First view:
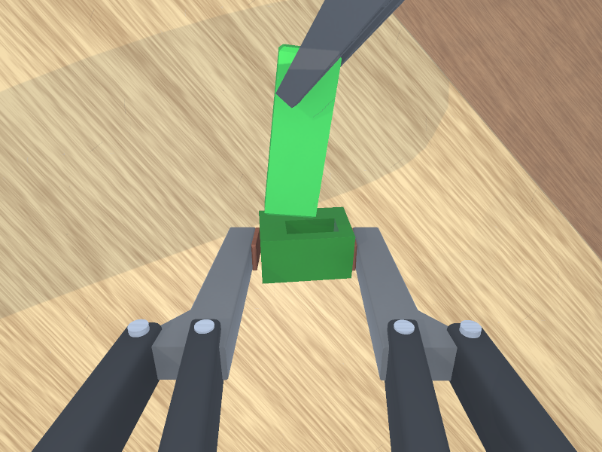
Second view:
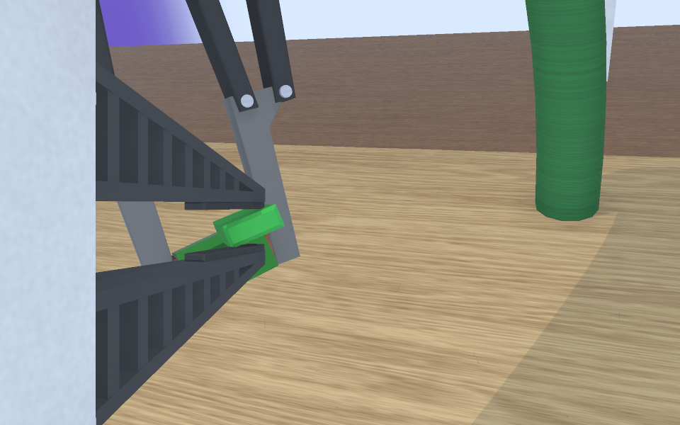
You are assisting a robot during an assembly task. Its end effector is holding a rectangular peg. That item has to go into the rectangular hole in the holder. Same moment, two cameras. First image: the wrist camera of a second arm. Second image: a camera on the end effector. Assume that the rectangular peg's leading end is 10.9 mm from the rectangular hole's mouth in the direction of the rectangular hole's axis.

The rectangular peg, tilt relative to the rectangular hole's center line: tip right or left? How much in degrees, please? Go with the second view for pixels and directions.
Right, 5°
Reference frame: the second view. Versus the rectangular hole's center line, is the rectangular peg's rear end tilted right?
No
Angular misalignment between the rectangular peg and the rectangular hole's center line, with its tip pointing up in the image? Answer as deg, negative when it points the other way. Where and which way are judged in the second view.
4
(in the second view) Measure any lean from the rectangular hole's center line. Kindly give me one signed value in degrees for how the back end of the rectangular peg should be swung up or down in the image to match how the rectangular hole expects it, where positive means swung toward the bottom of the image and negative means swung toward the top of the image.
-4°
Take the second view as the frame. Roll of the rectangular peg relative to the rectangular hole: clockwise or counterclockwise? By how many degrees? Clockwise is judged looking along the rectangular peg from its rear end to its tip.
Clockwise, 2°
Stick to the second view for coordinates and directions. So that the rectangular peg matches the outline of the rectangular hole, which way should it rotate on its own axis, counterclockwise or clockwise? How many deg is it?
Counterclockwise, 2°
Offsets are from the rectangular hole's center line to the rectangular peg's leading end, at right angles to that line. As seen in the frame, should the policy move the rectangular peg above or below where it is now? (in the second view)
Below
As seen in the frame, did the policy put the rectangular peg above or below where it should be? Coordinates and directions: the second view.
Above
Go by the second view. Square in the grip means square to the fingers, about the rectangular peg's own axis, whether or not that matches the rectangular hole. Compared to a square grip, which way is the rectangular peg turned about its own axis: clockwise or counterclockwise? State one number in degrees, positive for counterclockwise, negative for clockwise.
23
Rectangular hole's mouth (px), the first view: (311, 226)
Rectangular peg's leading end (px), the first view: (289, 212)
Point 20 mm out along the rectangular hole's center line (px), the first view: (313, 170)
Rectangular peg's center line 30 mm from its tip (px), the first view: (302, 112)
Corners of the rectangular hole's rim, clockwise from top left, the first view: (284, 220), (334, 218), (339, 231), (286, 234)
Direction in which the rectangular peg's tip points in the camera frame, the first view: [-0.12, 0.86, 0.50]
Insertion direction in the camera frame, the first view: [-0.01, 0.85, 0.53]
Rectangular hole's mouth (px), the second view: (221, 257)
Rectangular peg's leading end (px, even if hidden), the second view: (237, 221)
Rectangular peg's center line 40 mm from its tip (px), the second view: (251, 225)
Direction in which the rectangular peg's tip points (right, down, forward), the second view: [-0.26, 0.00, 0.97]
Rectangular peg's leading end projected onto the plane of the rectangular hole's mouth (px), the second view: (231, 222)
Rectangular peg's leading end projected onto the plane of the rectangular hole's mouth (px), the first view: (289, 243)
